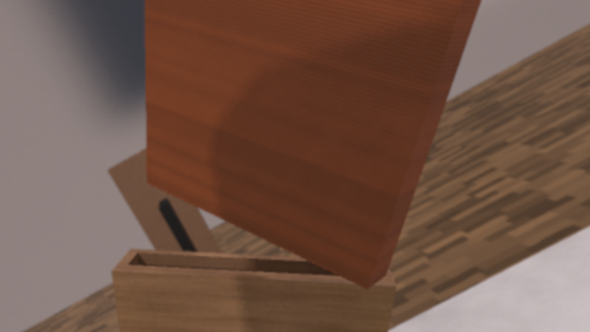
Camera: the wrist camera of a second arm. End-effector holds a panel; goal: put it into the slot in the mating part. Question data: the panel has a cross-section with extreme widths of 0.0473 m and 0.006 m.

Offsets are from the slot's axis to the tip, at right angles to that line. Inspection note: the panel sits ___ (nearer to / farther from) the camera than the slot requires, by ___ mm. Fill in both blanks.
Nearer to, 7.1 mm
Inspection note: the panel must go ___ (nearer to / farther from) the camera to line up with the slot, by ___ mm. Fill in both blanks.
Farther from, 7.1 mm
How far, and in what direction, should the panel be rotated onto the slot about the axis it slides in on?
33 degrees counterclockwise
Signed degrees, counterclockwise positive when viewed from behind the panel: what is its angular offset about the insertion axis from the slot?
-33
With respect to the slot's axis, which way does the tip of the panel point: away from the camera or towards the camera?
away
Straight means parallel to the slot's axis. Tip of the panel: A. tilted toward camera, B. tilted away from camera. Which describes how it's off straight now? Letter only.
B
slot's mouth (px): (254, 264)
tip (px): (254, 225)
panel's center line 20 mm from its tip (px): (272, 99)
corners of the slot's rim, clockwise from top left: (137, 252), (376, 264), (381, 278), (127, 264)
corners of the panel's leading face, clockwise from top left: (146, 183), (169, 176), (385, 276), (367, 290)
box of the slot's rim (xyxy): [127, 252, 381, 278]
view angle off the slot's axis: 68°
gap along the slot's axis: 10.0 mm
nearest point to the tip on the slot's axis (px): (255, 213)
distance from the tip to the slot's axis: 7.1 mm
